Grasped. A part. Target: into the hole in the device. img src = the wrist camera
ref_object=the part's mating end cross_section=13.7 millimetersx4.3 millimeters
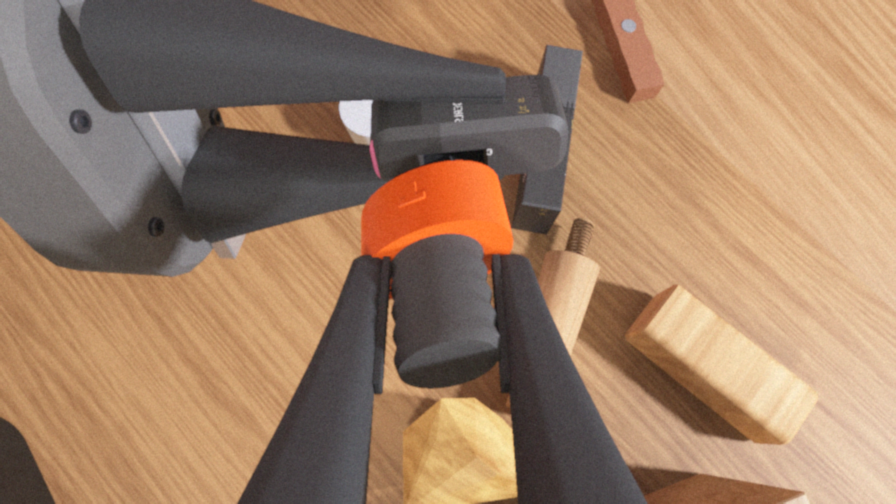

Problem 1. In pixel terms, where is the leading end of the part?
(425, 171)
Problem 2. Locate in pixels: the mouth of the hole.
(453, 161)
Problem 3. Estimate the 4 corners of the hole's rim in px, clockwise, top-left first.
(422, 157), (484, 151), (484, 166), (424, 171)
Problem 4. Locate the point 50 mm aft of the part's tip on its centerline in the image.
(448, 362)
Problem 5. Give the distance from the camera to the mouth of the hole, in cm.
13.8 cm
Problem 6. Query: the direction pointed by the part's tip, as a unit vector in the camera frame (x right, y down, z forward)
[-0.11, -0.73, 0.67]
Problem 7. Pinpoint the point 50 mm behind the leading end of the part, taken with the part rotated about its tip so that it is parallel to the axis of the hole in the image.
(435, 377)
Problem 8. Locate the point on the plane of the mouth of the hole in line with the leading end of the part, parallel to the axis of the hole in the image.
(424, 159)
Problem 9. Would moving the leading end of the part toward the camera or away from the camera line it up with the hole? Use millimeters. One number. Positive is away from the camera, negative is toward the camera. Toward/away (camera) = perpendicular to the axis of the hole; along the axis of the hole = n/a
1.3
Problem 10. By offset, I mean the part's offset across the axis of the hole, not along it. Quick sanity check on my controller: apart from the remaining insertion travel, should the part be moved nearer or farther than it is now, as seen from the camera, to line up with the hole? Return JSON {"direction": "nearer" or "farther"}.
{"direction": "farther"}
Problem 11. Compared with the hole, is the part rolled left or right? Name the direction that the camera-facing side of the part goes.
Left
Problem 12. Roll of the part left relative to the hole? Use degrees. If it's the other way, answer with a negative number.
19
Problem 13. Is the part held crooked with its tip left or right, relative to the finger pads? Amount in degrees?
Left, 5 degrees
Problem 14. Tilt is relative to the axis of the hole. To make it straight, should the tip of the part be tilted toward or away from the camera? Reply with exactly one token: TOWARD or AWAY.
TOWARD
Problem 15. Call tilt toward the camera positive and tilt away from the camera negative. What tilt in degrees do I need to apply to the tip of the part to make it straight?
+5°
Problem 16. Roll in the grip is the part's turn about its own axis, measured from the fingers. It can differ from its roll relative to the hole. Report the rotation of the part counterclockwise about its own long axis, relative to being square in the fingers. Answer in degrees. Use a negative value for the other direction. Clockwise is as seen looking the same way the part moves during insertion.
24
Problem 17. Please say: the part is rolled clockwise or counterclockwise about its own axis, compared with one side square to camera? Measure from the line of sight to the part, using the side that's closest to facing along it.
Counterclockwise
